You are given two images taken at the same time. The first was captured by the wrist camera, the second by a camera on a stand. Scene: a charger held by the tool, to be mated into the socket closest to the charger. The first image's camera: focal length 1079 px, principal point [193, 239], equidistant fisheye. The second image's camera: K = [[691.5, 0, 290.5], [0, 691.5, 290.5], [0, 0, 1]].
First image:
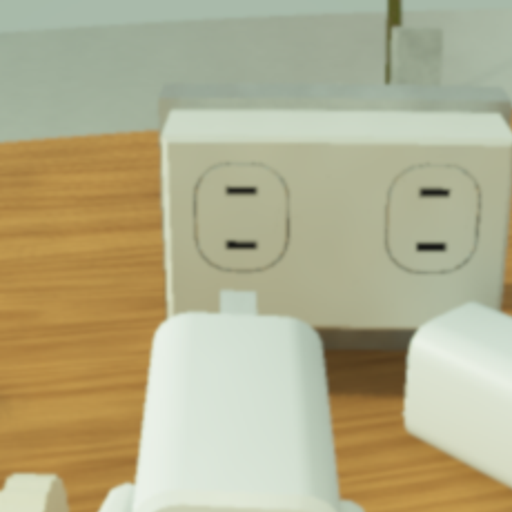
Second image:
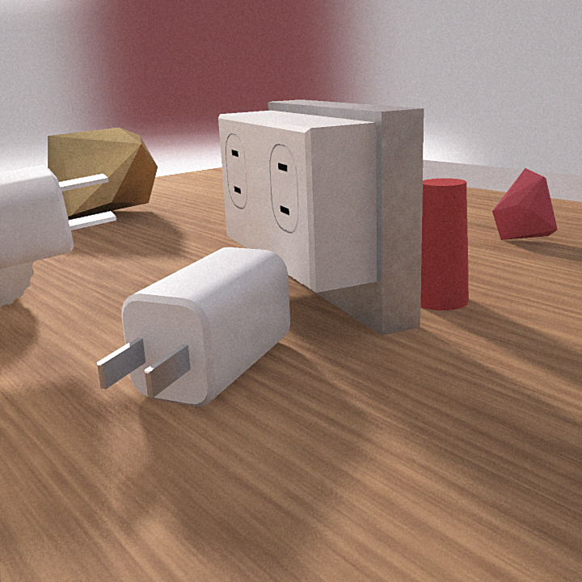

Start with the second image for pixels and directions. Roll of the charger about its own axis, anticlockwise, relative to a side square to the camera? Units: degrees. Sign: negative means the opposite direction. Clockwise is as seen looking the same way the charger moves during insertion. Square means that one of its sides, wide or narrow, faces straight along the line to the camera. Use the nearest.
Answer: -14
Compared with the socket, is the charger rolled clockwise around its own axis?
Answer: yes
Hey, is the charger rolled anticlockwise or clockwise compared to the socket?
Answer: clockwise
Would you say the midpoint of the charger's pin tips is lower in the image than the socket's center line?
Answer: yes
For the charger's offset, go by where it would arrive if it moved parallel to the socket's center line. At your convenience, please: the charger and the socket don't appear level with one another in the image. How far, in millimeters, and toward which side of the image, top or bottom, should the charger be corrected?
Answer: Toward the top, 3.7 mm
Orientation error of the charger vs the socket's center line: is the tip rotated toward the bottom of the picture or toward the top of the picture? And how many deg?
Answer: up, 5 degrees
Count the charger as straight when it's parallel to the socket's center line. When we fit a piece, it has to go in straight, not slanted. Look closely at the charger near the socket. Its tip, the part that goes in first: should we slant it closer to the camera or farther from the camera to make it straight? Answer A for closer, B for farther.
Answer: A
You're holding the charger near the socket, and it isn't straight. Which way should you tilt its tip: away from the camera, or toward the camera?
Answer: toward
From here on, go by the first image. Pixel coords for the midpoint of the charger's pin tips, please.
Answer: [236, 323]
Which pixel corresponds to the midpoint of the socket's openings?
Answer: [241, 218]
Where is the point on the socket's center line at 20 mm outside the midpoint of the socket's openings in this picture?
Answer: [237, 254]
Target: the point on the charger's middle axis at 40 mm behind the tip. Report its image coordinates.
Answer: [235, 463]
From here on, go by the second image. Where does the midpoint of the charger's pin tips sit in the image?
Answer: [110, 196]
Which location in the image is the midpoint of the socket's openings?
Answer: [236, 171]
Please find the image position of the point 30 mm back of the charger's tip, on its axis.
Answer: [14, 217]
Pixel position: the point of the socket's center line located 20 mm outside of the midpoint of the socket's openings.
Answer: [180, 177]
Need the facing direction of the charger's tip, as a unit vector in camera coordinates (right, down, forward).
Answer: [0.89, -0.26, 0.38]
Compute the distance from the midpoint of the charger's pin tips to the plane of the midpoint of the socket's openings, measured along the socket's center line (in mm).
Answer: 43.6 mm
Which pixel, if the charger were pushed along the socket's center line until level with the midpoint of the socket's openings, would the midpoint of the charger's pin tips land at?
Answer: [237, 182]
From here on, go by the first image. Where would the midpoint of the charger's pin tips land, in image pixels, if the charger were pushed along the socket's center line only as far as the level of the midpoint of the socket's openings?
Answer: [245, 233]
